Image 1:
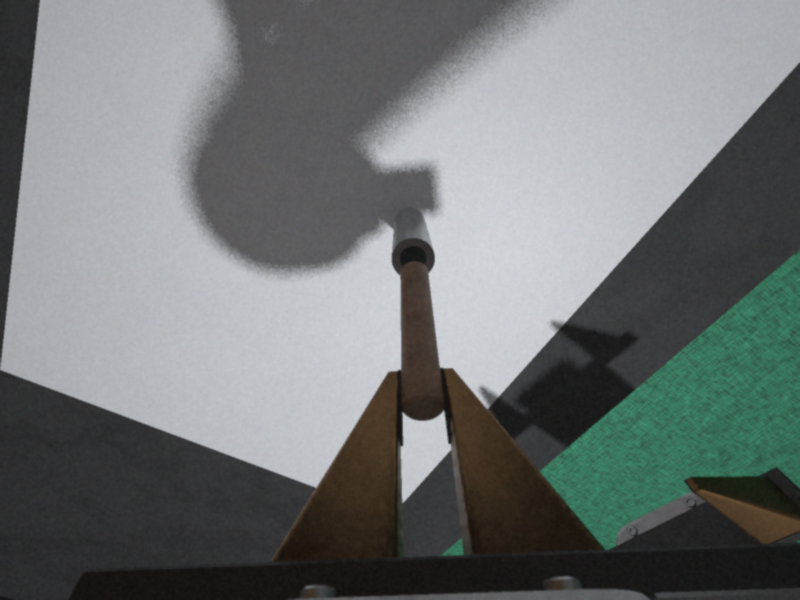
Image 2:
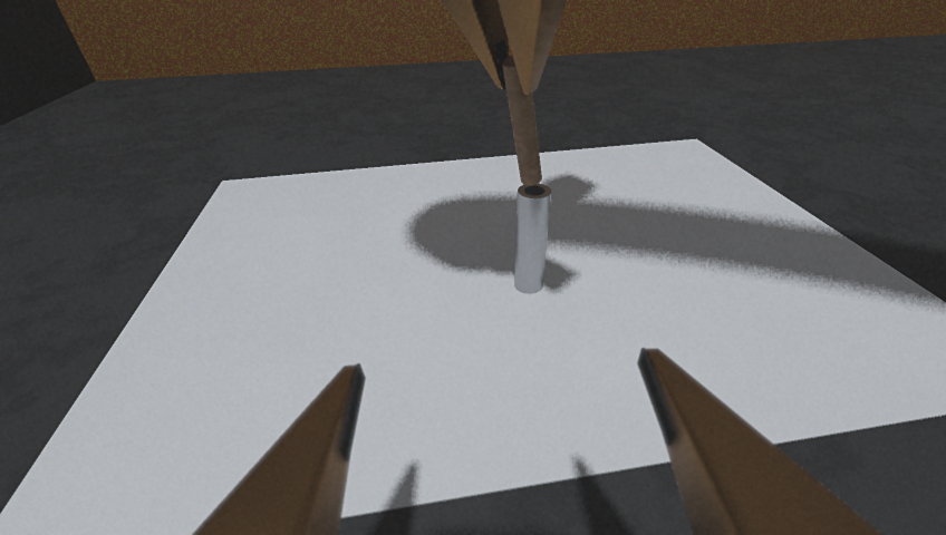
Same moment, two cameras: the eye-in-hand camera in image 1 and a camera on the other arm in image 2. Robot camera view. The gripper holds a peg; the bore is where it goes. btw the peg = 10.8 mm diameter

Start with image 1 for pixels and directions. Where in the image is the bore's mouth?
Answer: [413, 259]
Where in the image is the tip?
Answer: [414, 272]
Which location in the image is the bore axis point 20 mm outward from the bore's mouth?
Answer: [415, 277]
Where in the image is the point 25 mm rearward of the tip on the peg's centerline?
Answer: [417, 315]
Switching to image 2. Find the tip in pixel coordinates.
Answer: [531, 180]
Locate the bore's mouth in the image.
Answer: [534, 190]
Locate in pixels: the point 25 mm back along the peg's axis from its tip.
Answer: [525, 136]
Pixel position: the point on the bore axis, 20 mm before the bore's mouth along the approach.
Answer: [536, 153]
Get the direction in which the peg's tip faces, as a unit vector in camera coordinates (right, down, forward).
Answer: [0.20, 0.68, 0.71]
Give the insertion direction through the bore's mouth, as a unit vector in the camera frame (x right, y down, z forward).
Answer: [0.03, 0.80, 0.60]
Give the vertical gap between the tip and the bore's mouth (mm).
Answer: 7.0
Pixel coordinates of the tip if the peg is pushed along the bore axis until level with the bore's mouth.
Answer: [530, 192]
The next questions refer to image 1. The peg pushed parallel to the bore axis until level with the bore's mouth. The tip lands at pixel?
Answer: [413, 266]
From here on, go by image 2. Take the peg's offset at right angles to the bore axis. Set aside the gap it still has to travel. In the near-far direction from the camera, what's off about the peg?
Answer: It's too near the camera.
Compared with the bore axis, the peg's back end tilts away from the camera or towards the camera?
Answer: Towards
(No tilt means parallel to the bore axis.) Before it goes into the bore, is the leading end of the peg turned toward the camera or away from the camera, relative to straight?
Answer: away
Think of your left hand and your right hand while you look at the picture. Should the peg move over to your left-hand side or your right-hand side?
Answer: It should move over to the right-hand side.
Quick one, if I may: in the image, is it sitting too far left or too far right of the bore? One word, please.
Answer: left
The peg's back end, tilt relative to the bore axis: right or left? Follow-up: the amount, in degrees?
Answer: 9° left
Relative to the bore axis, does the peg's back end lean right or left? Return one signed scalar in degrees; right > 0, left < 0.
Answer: -9
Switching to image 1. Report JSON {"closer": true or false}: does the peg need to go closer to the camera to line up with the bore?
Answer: {"closer": true}
